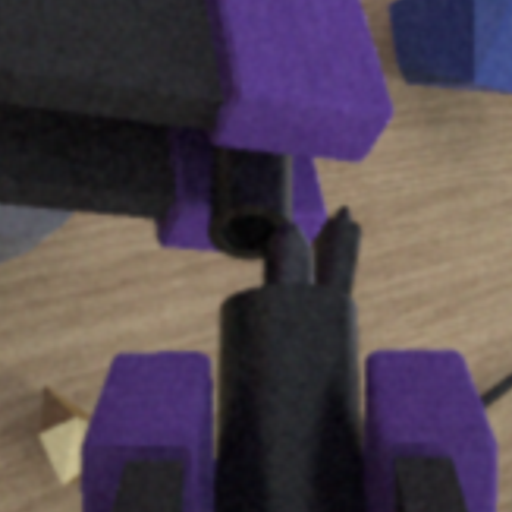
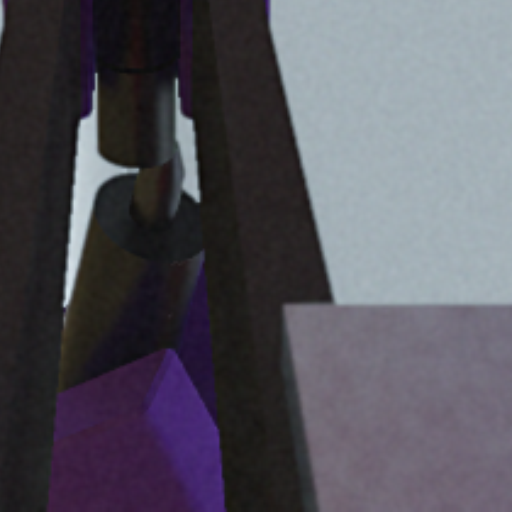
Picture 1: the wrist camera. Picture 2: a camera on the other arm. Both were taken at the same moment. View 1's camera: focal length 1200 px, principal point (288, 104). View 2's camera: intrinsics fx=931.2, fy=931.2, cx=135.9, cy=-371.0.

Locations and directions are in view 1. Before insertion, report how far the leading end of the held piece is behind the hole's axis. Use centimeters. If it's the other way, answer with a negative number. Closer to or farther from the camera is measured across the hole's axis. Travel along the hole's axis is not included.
-0.2

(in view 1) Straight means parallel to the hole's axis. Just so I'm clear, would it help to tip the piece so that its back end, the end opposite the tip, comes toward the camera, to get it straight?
Yes

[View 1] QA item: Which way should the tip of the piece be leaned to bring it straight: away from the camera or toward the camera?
The tip should be leaned 14° away from the camera.

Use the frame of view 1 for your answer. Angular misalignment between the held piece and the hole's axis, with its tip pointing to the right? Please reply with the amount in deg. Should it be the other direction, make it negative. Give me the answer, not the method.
0

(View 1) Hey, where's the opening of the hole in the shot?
(250, 233)

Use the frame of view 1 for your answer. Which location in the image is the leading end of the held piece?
(288, 227)

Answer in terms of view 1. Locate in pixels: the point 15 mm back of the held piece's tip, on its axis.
(288, 391)

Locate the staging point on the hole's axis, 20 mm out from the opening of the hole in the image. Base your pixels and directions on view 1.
(248, 429)

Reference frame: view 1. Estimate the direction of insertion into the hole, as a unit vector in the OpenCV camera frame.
[-0.01, -0.70, 0.71]

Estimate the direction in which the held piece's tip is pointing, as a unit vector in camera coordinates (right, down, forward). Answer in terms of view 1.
[-0.01, -0.85, 0.52]

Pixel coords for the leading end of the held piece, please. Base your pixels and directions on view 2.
(169, 142)

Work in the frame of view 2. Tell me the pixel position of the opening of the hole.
(136, 145)

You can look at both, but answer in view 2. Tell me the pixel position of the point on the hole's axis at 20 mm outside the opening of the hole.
(136, 349)

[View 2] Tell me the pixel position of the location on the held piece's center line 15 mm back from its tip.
(135, 278)

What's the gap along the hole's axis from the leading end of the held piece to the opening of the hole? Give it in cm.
0.1 cm

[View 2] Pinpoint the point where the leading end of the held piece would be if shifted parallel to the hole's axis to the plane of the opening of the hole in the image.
(169, 131)

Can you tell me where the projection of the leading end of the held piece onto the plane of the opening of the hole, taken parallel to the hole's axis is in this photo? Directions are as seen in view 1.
(287, 218)

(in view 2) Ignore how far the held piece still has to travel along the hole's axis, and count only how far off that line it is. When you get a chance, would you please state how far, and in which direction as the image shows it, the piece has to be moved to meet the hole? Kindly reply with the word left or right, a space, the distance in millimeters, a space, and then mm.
left 3 mm

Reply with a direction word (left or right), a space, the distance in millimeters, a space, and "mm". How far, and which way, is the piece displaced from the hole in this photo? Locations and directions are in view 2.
right 3 mm
